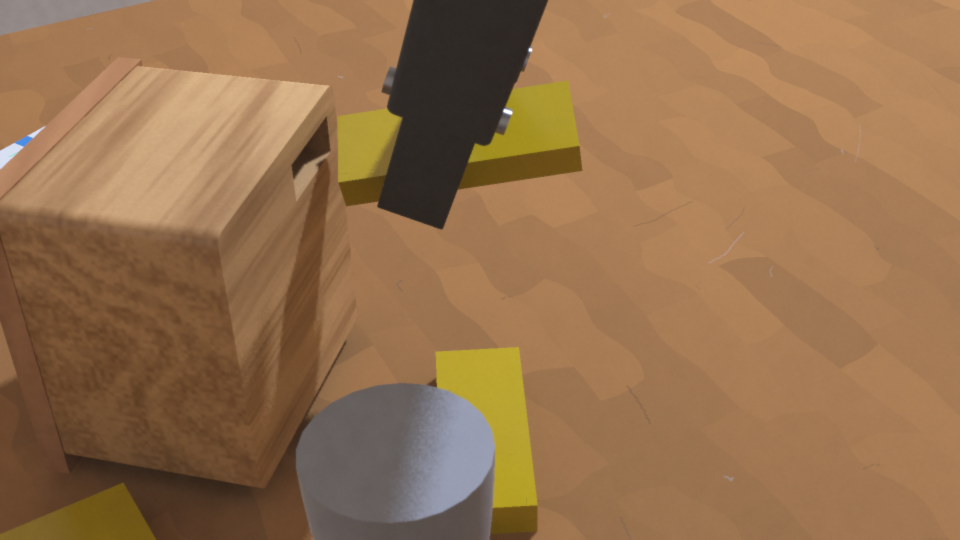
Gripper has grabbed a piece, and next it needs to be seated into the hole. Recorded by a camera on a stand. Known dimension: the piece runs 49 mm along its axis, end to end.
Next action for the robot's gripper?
Tilt the piece's rear end 15.2 degrees toward the bottom of the picture and 10.4 degrees nearer to the camera, pivoting on its tip. Roll it 16.5 degrees clockwise, as seen from its rear end. Shift the piece 4 mm nearer to the camera. Then guide it straight in.
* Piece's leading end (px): (341, 160)
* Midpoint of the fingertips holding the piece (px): (433, 152)
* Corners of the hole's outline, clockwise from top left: (326, 115), (330, 151), (296, 201), (291, 165)
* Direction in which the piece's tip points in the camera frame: [-0.99, 0.15, 0.06]
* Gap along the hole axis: 5 mm
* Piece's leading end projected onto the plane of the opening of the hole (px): (318, 158)
